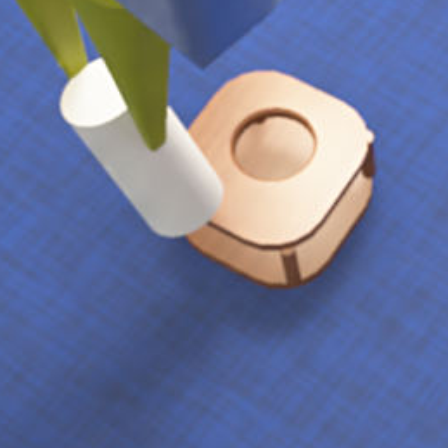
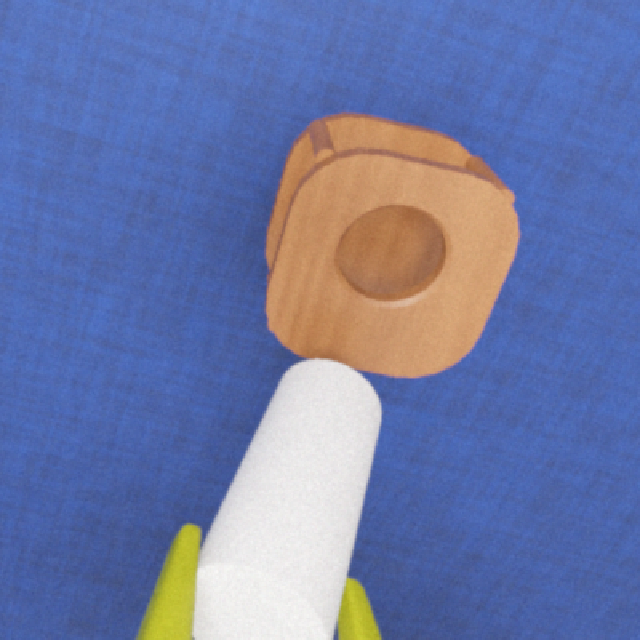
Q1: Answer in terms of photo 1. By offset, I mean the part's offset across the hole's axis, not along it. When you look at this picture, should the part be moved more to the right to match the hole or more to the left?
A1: right

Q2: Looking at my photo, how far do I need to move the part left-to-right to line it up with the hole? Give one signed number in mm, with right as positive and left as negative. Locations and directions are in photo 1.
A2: +31 mm

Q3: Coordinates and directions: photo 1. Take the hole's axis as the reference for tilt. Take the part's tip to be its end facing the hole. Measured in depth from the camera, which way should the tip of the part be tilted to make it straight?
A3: Away from the camera

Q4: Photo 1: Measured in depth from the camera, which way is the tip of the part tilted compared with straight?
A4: Toward the camera

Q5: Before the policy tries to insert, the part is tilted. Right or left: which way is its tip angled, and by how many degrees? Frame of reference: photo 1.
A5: Right, 14 degrees

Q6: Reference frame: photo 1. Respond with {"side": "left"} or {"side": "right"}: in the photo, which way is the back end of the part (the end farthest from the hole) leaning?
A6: {"side": "left"}

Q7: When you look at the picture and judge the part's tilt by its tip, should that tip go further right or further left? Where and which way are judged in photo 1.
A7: The tip should go further left.

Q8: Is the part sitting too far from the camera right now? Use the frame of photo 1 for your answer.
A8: No

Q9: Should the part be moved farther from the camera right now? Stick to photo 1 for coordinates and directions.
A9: Yes
